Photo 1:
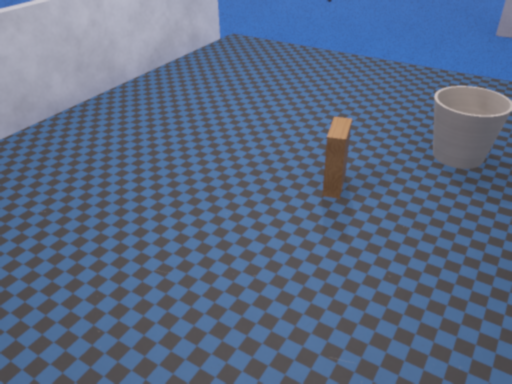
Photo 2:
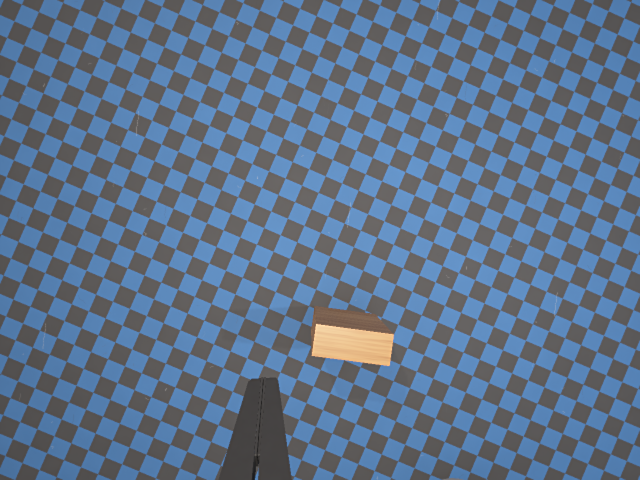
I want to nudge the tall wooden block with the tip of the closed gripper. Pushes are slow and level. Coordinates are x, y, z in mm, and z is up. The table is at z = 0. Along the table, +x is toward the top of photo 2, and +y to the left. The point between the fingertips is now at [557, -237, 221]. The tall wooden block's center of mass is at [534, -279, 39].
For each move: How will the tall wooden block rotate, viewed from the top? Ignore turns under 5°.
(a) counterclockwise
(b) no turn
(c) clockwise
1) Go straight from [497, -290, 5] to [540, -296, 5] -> a
